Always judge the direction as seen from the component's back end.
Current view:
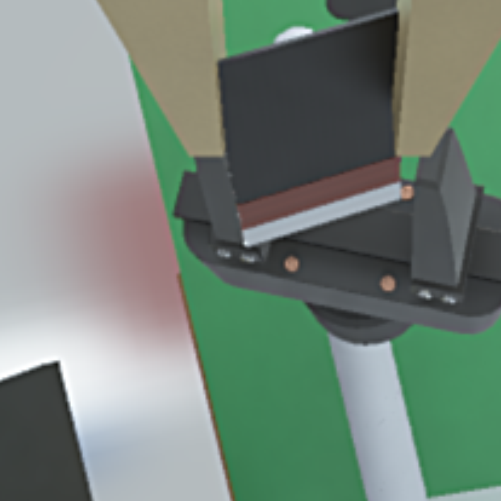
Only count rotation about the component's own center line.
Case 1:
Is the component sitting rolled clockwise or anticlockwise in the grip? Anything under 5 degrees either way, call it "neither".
Anticlockwise
